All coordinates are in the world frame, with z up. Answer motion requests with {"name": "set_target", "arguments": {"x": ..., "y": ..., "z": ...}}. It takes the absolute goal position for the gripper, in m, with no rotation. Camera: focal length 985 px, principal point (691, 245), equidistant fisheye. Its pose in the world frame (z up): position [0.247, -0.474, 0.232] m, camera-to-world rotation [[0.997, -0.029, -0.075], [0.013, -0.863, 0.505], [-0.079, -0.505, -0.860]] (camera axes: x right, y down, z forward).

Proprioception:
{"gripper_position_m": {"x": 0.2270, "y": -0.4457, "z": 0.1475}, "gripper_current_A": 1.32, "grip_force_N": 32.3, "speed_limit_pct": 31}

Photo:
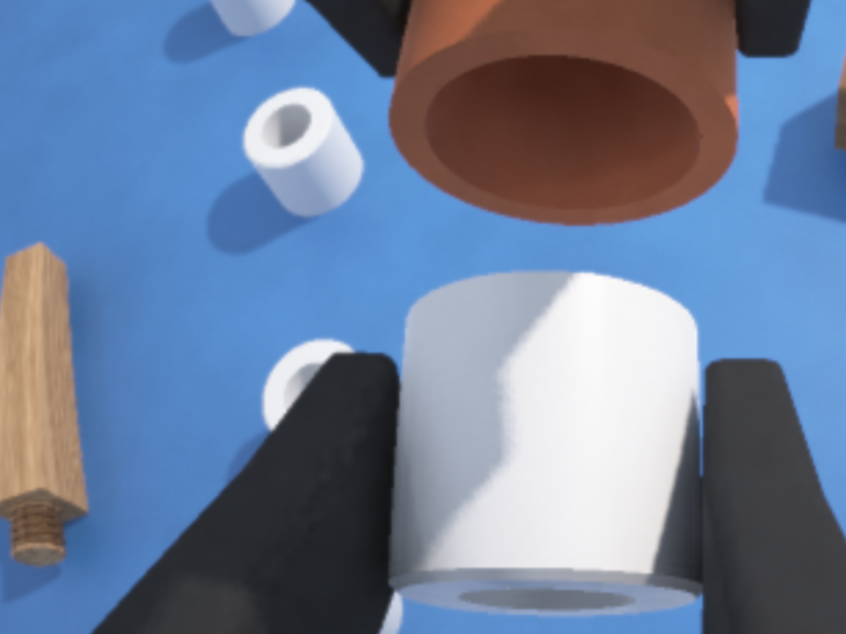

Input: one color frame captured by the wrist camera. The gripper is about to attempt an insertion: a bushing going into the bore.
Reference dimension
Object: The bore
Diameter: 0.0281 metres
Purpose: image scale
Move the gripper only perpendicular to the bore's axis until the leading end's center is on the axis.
{"name": "set_target", "arguments": {"x": 0.2271, "y": -0.4458, "z": 0.1503}}
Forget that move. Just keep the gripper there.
{"name": "set_target", "arguments": {"x": 0.2270, "y": -0.4457, "z": 0.1475}}
